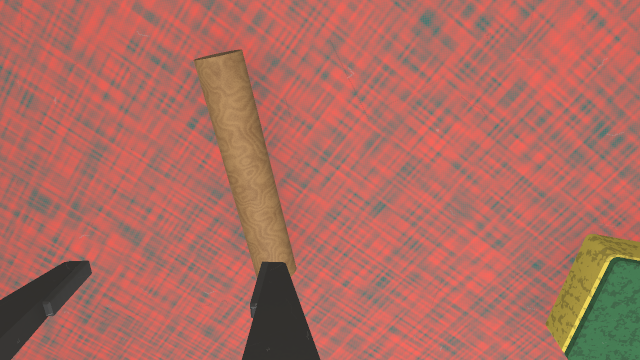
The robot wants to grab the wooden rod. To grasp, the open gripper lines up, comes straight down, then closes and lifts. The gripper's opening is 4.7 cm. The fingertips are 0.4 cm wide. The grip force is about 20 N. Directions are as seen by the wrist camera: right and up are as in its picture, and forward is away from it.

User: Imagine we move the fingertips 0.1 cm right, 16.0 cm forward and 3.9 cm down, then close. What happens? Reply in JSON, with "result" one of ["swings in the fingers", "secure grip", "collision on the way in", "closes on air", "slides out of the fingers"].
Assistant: {"result": "closes on air"}

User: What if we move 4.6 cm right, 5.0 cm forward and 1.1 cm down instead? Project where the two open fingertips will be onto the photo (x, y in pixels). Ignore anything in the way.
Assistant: [278, 270] and [400, 270]

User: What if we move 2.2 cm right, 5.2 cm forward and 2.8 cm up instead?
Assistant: [216, 167] and [336, 167]

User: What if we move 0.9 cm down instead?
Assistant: [91, 298] and [262, 299]

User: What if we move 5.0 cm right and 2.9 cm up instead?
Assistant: [274, 158] and [448, 157]

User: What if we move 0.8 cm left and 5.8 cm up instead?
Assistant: [61, 52] and [231, 50]

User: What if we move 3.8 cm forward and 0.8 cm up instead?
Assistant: [146, 224] and [276, 224]

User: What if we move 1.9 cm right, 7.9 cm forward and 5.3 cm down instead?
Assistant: [223, 350] and [326, 351]

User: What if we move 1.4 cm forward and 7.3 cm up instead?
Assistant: [114, 18] and [268, 15]
